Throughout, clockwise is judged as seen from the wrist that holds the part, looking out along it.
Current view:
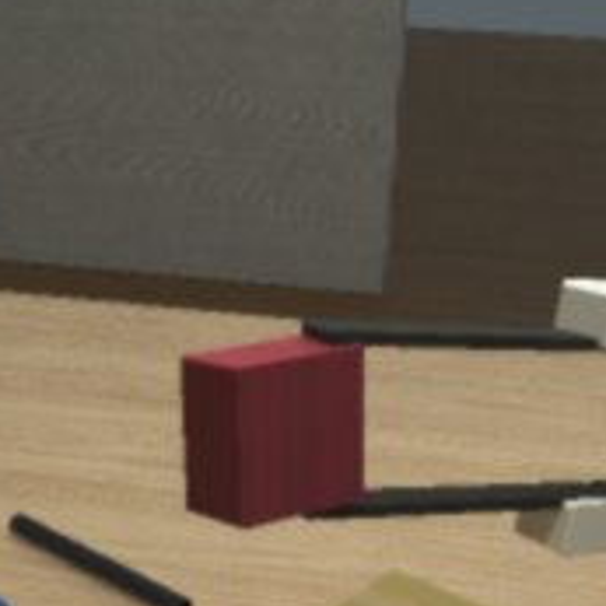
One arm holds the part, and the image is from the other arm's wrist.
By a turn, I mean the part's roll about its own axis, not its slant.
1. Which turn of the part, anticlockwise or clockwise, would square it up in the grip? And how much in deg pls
anticlockwise, 4.8 degrees
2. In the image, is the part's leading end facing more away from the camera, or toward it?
toward
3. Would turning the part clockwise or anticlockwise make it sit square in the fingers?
anticlockwise
